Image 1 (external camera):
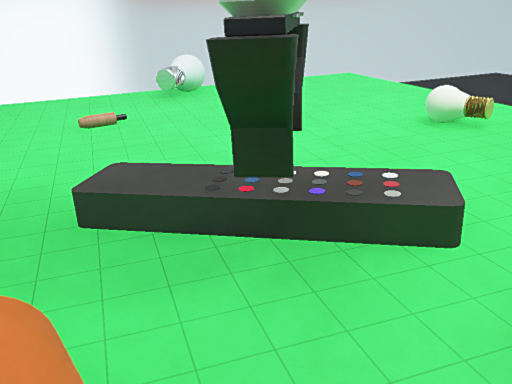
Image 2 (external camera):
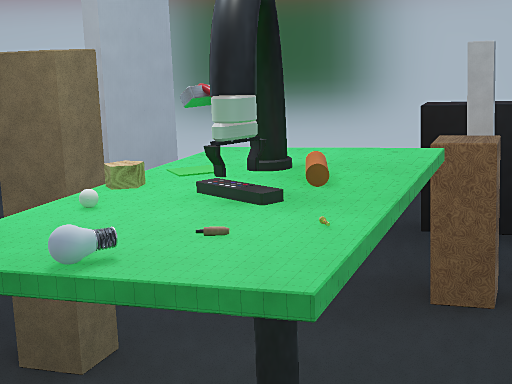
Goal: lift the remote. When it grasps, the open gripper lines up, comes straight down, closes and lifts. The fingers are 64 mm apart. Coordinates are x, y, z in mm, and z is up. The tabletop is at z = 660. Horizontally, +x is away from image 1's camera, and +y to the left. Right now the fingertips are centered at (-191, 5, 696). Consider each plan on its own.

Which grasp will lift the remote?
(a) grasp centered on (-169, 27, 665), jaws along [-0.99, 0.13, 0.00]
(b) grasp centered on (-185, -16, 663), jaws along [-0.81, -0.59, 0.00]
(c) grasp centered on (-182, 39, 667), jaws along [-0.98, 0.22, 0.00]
(c)

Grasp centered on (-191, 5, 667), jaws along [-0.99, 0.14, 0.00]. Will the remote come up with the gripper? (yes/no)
yes

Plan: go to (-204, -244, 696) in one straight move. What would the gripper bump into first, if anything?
The pentagonal block

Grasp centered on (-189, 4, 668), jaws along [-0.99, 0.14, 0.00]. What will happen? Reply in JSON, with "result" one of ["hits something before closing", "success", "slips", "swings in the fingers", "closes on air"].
{"result": "success"}

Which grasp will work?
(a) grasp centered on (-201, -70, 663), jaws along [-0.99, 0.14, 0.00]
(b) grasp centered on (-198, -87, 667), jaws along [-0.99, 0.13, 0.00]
(a)

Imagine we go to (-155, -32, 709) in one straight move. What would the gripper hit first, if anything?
Nothing

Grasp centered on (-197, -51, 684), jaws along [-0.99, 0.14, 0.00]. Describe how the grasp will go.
The fingers miss it, and close on air.

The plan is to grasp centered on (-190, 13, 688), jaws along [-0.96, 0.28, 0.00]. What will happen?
The fingers miss it, and close on air.

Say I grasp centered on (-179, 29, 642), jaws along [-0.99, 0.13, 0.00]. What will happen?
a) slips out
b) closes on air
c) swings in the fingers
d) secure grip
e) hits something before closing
e

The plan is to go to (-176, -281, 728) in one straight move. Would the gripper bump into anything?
No

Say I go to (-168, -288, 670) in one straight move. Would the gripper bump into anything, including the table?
Yes.

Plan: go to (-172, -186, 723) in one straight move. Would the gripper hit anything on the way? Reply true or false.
false
